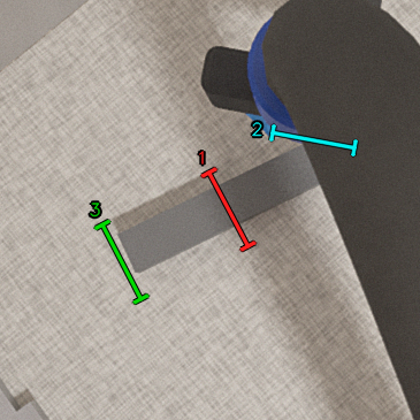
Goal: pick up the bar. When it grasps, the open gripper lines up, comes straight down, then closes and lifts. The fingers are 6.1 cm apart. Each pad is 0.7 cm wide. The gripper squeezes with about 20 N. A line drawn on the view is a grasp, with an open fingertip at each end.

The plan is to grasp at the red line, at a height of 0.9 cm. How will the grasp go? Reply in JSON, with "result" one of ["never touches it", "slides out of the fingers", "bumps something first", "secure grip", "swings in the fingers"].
{"result": "secure grip"}
